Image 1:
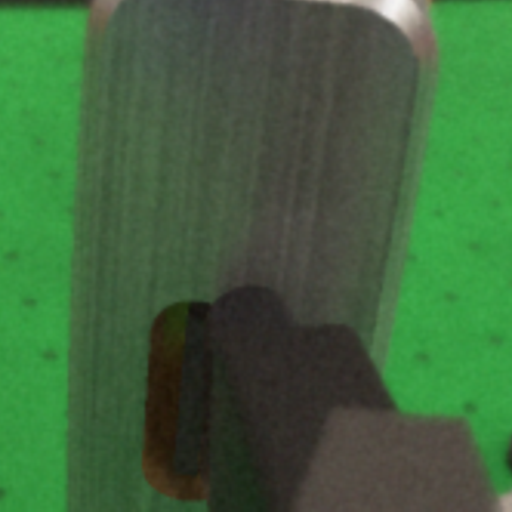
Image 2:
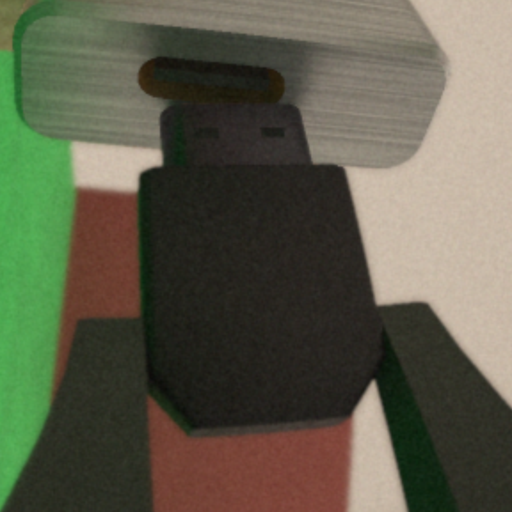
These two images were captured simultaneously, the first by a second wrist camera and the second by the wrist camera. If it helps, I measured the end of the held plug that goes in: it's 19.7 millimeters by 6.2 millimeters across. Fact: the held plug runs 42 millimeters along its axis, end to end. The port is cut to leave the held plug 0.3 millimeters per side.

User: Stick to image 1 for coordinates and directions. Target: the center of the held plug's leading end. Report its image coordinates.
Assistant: (244, 400)
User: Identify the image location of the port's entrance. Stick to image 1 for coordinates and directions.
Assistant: (190, 408)
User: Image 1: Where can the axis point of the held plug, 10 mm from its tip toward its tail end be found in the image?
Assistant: (273, 484)
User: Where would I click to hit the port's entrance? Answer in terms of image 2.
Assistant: (212, 83)
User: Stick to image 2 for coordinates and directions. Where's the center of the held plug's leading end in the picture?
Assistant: (231, 116)
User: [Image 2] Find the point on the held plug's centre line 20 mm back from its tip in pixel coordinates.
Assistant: (250, 248)
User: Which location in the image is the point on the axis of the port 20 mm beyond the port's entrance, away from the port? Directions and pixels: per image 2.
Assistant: (221, 185)
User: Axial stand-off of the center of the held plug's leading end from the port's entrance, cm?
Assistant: 0.2 cm
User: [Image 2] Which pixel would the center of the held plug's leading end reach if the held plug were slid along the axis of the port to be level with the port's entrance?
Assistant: (230, 108)
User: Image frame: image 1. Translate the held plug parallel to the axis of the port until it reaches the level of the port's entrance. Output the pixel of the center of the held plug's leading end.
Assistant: (246, 384)
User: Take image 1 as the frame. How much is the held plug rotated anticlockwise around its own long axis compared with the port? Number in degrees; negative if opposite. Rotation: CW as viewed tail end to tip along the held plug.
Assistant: 3
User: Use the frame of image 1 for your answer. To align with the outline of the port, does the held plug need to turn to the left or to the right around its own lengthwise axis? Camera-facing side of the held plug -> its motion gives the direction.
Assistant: Right
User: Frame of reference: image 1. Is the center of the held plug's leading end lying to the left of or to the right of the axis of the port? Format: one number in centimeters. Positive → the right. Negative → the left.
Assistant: 0.4
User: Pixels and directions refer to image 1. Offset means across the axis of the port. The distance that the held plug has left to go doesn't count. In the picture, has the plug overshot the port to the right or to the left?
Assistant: It has overshot to the right.
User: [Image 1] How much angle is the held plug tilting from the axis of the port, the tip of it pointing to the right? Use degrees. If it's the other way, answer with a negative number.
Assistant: -13
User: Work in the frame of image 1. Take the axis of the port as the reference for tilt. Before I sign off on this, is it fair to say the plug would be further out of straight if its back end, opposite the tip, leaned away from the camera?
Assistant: No
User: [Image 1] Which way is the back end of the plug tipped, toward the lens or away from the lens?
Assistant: Toward the lens
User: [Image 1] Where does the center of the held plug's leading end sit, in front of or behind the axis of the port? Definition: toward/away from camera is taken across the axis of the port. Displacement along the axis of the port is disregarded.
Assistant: In front
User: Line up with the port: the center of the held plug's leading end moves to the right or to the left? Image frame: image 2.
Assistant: Left
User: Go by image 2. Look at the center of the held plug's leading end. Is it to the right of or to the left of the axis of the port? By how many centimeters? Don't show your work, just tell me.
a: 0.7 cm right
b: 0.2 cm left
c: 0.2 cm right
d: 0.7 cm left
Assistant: c
